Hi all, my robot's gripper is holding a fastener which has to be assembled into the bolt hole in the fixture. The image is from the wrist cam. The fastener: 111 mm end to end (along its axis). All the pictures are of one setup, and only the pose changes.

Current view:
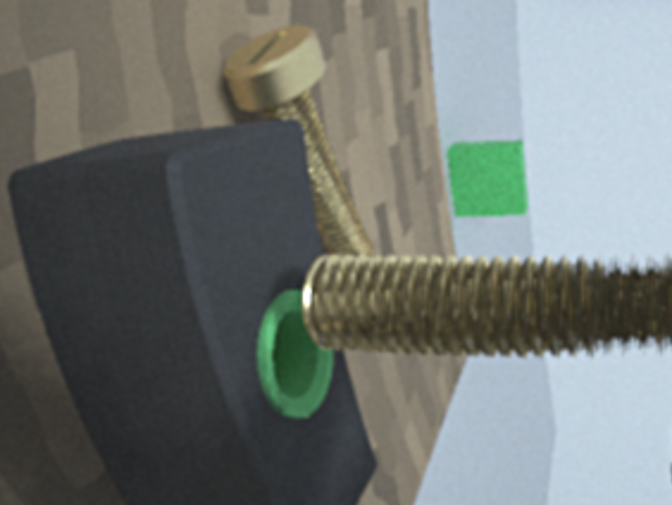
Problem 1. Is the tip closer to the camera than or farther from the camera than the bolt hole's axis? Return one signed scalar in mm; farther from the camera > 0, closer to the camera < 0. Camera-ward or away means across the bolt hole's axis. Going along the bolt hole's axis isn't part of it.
-9.7
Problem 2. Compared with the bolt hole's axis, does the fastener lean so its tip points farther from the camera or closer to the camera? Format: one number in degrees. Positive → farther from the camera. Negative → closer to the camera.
0
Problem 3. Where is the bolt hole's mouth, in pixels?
[302, 354]
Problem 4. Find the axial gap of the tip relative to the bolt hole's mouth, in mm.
12.0 mm

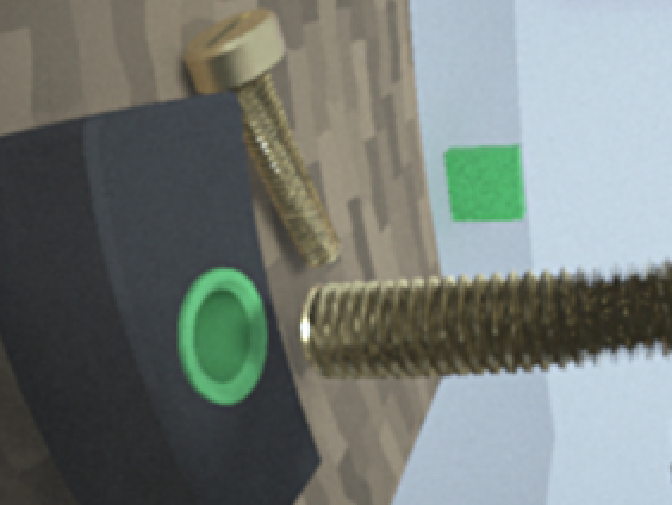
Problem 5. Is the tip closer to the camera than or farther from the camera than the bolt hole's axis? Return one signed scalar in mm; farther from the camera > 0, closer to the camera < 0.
2.0
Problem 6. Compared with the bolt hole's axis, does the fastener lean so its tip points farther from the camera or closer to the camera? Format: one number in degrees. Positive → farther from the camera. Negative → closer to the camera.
-1
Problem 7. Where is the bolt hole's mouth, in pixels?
[229, 336]
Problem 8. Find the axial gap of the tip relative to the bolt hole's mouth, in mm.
24.5 mm

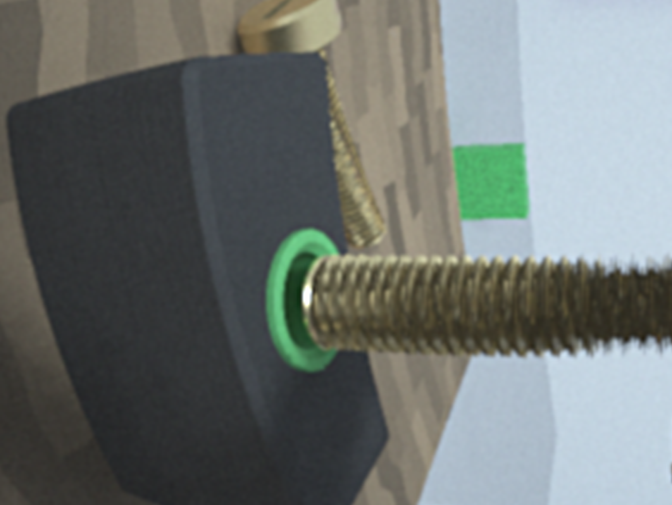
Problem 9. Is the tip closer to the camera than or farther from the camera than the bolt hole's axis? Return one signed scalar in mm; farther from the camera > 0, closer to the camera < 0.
0.0
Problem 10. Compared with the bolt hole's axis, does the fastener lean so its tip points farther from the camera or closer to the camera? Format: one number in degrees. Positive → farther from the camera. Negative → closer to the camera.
0
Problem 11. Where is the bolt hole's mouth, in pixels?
[315, 301]
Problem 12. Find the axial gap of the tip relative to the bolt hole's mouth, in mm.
2.6 mm

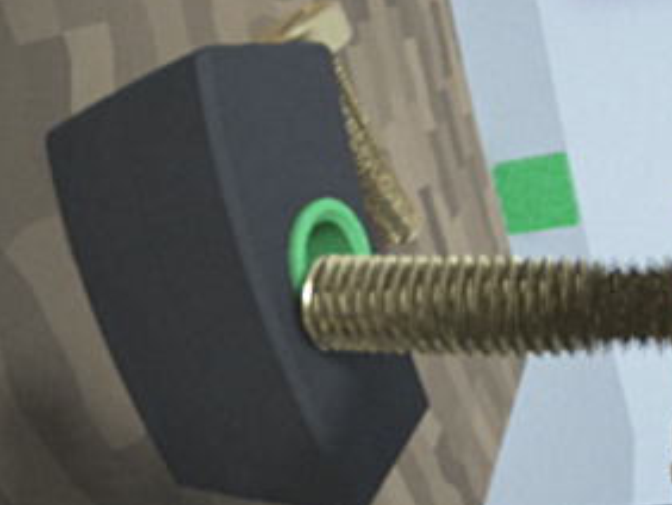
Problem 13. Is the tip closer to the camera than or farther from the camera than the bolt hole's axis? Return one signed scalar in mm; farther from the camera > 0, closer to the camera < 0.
-9.1
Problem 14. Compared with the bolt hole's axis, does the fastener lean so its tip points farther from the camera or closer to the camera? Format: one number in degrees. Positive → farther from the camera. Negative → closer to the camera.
-6
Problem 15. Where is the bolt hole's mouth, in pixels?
[338, 264]
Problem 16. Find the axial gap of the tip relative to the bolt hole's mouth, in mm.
1.6 mm

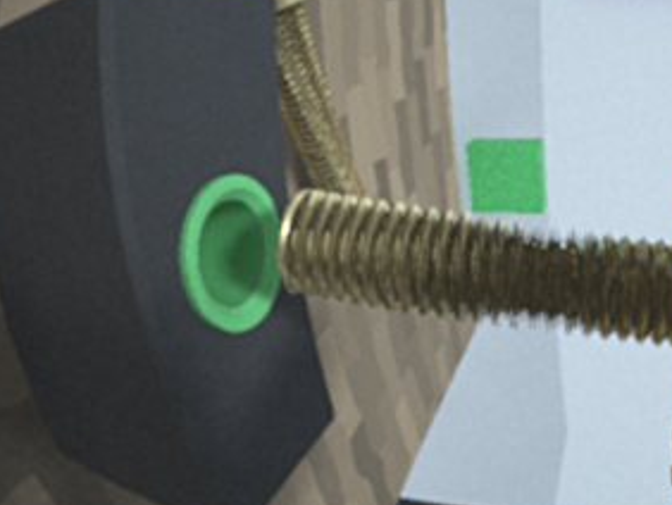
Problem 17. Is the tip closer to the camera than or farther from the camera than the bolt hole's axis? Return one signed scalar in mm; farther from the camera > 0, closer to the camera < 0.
3.9
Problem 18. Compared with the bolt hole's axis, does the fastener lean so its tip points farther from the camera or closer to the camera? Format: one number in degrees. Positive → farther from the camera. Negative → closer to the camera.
-11
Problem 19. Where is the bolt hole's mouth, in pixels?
[240, 254]
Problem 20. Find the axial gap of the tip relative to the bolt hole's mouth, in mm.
11.8 mm

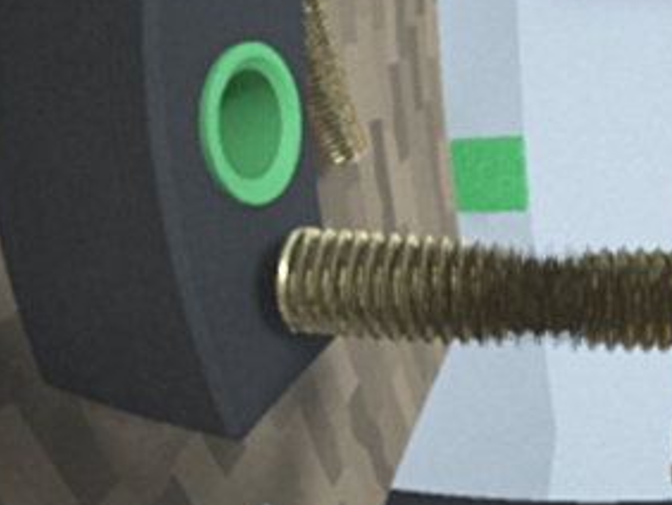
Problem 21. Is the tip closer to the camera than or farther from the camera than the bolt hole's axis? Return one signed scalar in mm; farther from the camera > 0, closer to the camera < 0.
4.3
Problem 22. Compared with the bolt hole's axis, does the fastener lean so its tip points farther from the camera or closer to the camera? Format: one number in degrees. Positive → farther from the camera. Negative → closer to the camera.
-8
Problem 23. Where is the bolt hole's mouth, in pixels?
[259, 123]
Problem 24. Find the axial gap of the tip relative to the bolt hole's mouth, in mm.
5.4 mm

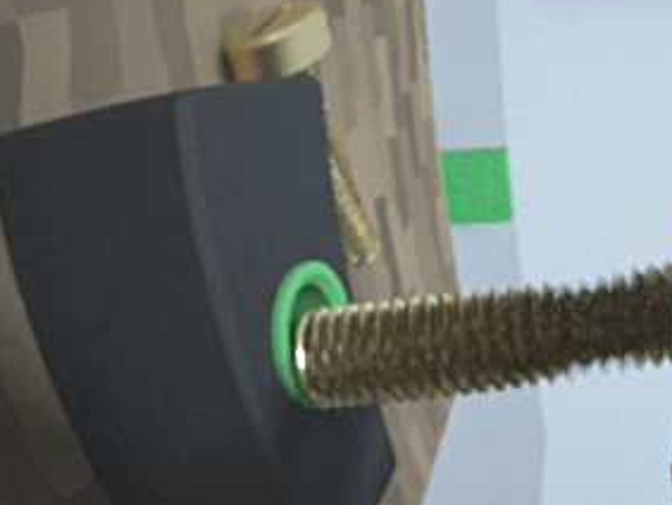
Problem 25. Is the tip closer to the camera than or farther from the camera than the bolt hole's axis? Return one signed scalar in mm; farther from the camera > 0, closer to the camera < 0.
-3.7
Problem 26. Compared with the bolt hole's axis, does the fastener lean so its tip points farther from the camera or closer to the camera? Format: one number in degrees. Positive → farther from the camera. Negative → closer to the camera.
-2
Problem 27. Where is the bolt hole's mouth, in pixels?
[320, 334]
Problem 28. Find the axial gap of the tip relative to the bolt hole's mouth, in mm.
1.4 mm

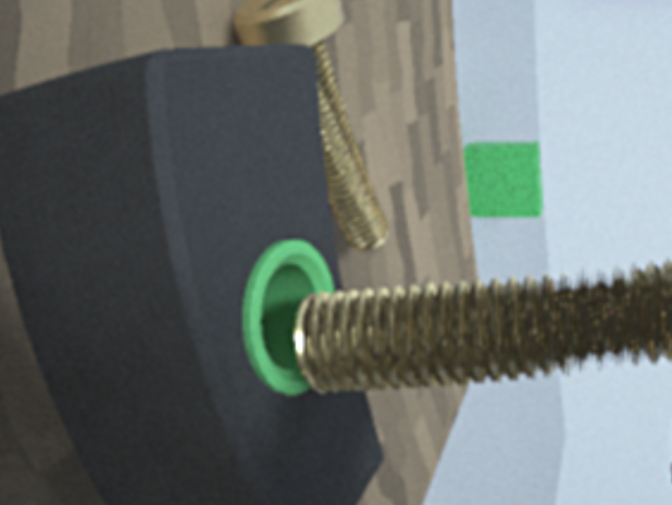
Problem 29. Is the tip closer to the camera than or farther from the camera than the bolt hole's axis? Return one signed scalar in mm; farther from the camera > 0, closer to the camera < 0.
4.6
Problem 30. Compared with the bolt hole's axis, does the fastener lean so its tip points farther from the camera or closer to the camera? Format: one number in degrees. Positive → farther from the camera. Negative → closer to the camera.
-5
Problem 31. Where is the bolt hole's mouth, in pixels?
[298, 317]
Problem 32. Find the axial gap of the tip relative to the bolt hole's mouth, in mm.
1.5 mm
